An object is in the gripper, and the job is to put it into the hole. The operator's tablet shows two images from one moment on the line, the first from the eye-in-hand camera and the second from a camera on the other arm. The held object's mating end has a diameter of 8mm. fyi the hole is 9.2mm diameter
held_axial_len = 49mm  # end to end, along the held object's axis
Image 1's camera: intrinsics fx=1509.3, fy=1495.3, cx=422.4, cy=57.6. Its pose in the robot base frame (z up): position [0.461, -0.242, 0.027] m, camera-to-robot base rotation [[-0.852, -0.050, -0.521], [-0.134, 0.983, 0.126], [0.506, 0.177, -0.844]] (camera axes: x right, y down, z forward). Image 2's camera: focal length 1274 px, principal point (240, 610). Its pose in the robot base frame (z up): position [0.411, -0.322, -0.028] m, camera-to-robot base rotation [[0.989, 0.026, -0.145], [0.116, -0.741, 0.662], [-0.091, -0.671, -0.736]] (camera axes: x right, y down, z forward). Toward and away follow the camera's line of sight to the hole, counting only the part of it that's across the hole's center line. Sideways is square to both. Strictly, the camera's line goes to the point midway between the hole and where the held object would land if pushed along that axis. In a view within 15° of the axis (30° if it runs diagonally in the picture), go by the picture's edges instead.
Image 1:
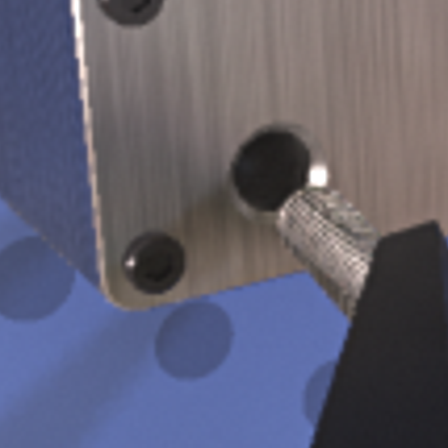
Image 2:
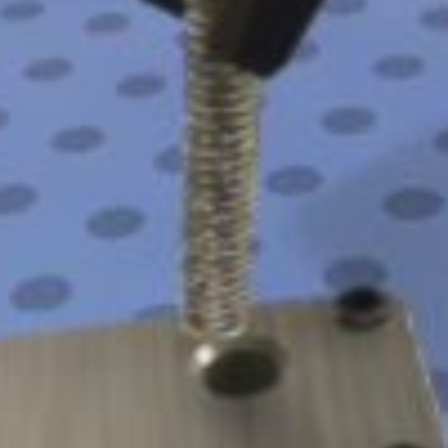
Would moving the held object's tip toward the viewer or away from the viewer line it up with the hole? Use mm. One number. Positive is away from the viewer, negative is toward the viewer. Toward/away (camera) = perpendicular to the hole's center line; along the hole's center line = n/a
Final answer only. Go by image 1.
-5

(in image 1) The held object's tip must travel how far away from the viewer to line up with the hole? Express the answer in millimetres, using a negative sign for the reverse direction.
-5

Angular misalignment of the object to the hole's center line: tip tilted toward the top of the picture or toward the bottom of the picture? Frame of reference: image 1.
Up

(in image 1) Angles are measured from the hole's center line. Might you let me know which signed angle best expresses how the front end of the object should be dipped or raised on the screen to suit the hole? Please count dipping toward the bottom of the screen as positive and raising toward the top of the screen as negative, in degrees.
+7.7°
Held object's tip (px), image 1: (312, 219)
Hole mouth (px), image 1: (278, 173)
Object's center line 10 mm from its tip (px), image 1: (343, 253)
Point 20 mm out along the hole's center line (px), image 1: (367, 224)
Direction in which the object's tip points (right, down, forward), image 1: [-0.38, -0.25, 0.89]
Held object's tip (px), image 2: (212, 322)
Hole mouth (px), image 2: (239, 365)
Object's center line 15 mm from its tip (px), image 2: (217, 198)
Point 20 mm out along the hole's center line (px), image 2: (221, 204)
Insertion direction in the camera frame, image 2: [0.09, 0.67, 0.74]
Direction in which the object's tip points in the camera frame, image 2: [-0.05, 0.72, 0.69]
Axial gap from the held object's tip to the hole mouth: 3 mm
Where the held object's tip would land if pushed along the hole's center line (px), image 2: (215, 342)
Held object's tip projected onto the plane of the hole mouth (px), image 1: (301, 212)

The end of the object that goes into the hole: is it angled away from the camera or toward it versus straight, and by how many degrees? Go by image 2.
Toward the camera, 3.2°

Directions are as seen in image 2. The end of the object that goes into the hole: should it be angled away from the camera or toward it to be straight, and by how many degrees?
Away from the camera, 3.2°

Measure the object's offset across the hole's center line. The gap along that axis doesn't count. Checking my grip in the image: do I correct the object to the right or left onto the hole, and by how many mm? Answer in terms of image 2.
Right, 2 mm

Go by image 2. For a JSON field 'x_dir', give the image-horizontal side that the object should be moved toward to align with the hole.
right
